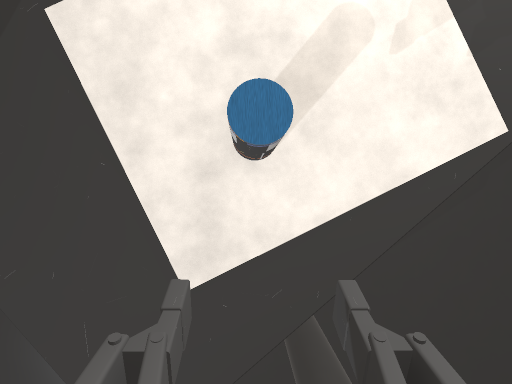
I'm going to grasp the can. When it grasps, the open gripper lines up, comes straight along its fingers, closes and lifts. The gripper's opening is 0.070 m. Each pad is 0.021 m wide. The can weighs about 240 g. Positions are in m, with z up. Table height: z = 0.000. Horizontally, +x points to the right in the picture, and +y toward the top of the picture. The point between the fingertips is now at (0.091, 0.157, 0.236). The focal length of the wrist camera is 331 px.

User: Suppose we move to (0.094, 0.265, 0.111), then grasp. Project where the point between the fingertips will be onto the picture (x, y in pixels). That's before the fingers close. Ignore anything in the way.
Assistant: (258, 127)

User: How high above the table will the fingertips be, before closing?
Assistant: 0.111 m

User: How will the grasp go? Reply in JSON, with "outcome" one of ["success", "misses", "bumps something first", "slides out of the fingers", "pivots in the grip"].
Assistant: {"outcome": "success"}
